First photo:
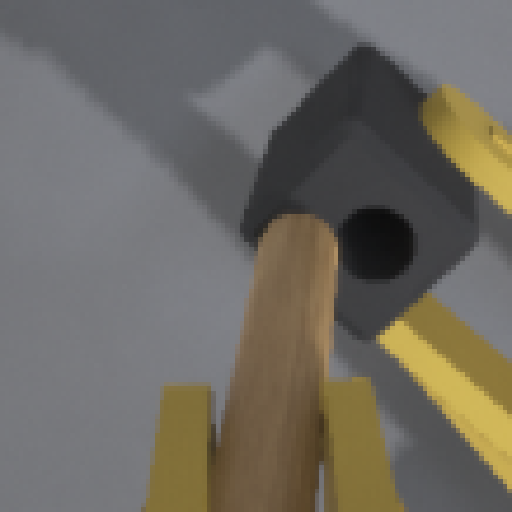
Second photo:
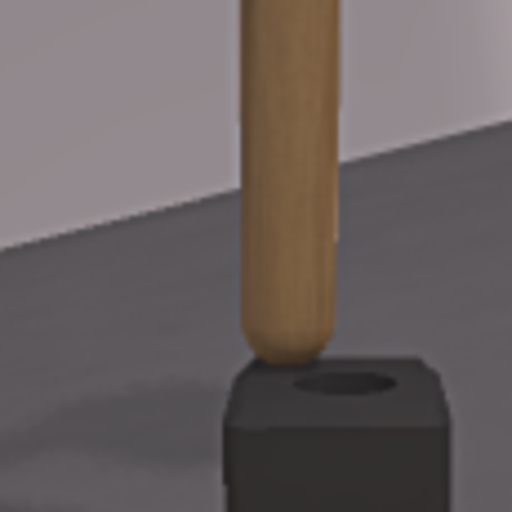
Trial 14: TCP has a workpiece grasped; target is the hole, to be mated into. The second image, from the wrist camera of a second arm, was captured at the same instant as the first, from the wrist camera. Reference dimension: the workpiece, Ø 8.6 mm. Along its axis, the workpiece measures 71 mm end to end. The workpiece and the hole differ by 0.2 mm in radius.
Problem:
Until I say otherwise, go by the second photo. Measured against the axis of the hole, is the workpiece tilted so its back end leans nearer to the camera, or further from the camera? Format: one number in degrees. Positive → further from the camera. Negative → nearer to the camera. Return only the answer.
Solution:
-1
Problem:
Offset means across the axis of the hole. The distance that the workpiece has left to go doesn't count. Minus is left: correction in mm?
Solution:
5.1 mm
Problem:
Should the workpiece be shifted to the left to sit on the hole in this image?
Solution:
No
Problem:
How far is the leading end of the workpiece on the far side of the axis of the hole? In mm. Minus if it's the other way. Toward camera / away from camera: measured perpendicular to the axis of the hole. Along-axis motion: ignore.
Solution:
+6.5
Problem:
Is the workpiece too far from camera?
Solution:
Yes
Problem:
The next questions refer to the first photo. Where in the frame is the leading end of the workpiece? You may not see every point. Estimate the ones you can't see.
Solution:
(300, 239)
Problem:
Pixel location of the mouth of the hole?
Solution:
(375, 245)
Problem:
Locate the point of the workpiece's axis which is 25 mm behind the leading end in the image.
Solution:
(287, 327)
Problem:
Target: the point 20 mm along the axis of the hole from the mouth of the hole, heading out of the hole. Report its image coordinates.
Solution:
(367, 314)
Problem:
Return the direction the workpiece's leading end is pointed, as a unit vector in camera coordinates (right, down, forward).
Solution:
[0.08, -0.39, 0.92]
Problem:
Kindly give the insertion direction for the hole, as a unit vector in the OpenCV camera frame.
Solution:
[0.11, -0.39, 0.92]
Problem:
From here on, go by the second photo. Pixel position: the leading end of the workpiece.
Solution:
(287, 365)
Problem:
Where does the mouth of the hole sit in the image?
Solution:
(346, 383)
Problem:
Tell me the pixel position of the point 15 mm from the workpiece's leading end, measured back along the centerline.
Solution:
(288, 194)
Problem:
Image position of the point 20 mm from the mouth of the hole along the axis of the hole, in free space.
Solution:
(345, 143)
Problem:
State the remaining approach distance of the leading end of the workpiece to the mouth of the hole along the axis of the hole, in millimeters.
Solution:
0.2 mm
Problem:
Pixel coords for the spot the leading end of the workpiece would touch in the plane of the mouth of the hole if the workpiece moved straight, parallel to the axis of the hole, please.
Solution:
(287, 367)
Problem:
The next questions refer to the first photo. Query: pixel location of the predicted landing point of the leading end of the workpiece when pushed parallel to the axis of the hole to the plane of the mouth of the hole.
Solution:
(300, 238)
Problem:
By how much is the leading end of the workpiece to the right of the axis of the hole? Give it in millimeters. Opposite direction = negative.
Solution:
-8.2
